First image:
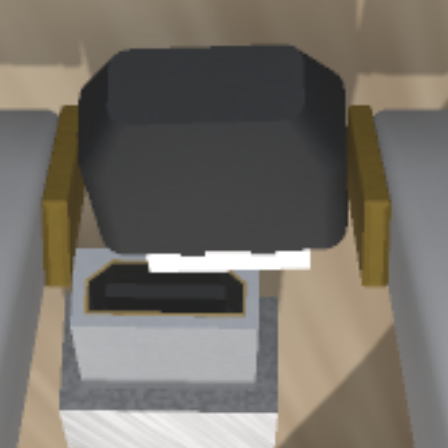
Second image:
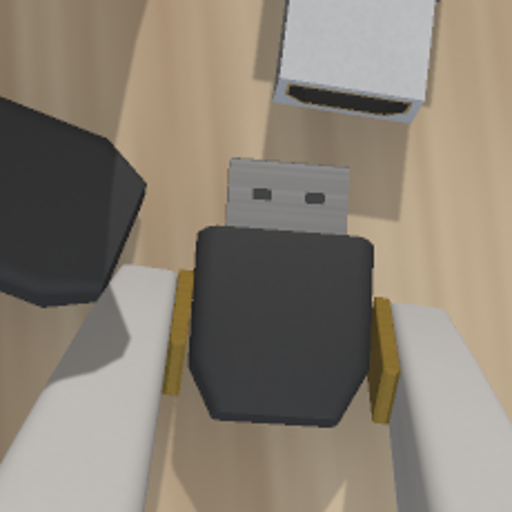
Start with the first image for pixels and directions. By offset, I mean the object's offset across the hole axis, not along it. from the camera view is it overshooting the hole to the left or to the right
to the right
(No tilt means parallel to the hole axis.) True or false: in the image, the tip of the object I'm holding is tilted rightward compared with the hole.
True
